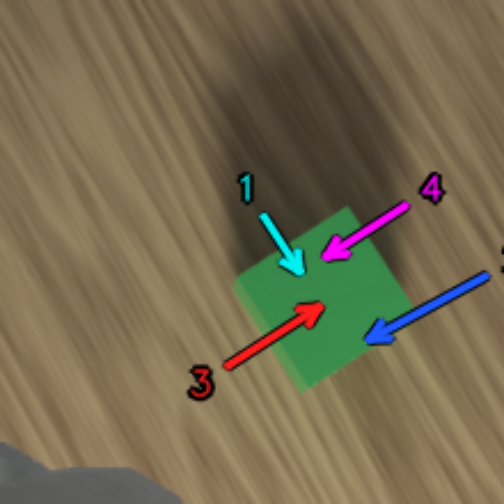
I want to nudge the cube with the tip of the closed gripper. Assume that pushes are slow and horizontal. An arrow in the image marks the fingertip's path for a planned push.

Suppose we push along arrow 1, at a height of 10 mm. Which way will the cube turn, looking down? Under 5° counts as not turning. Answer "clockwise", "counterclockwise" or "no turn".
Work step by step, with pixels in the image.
The push goes from [263, 216] to [300, 271].
In the image, it goes mostly down.
The center of mass is at [323, 302]. Projected to the push's height, it's at [320, 306].
The push's line passes through the center of mass.
Pushing down, through the center of mass, slides it with almost no turn.
Answer: no turn
